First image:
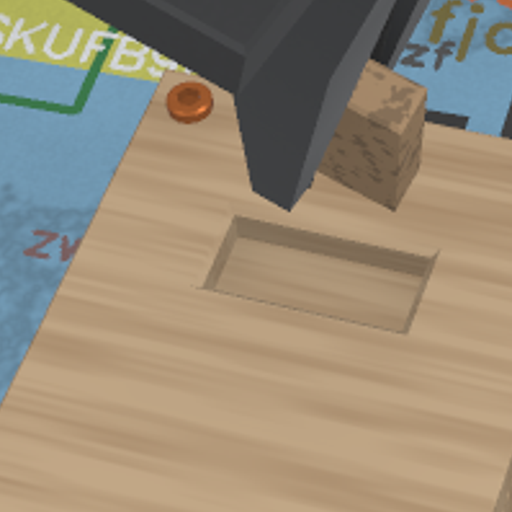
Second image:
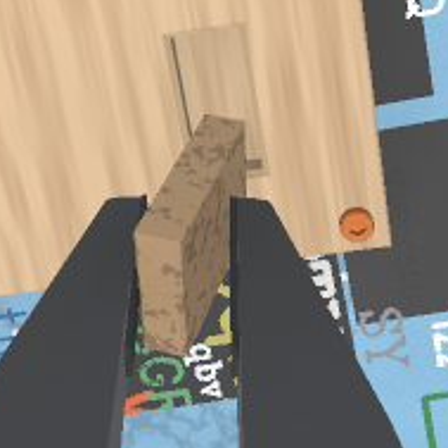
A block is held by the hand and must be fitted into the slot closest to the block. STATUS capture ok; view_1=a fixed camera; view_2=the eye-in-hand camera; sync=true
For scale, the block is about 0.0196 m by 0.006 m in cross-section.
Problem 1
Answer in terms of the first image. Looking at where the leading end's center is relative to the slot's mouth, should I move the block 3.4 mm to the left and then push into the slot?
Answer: No. Tilt the block's back end 2° to the left and 21° further from the camera, pivoting on its leading end. Twist it 11° anticlockwise, as seen from its back end. Then make that move, and guide it straight in.
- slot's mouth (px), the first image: (315, 266)
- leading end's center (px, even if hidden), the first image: (331, 152)
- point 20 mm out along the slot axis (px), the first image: (302, 157)
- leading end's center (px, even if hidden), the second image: (227, 170)
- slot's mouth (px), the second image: (217, 106)
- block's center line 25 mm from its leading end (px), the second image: (163, 292)
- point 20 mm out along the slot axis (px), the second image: (210, 156)
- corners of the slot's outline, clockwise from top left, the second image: (169, 39), (239, 28), (263, 171), (196, 180)
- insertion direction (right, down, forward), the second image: [0.03, -0.32, 0.95]
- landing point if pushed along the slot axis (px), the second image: (231, 120)
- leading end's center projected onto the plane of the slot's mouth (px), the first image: (343, 258)
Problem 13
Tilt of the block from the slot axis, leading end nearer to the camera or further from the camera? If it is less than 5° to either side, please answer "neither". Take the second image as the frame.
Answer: nearer
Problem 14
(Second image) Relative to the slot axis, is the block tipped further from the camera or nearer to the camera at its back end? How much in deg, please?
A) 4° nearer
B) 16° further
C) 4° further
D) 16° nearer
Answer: B
